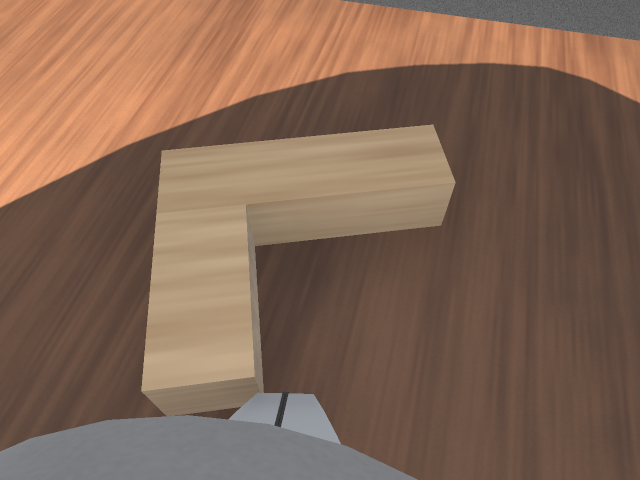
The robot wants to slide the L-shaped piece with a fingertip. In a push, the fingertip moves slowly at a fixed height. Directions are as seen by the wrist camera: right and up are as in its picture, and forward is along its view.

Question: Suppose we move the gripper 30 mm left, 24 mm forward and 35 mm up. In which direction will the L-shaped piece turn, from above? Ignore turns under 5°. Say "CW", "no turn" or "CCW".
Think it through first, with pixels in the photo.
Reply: The push goes from (285, 402) to (201, 276).
In the photo, it goes mostly up.
The center of mass is at (273, 227).
The push's line passes left of the center of mass.
Pushing up, left of the center of mass, turns it clockwise.
Answer: CW
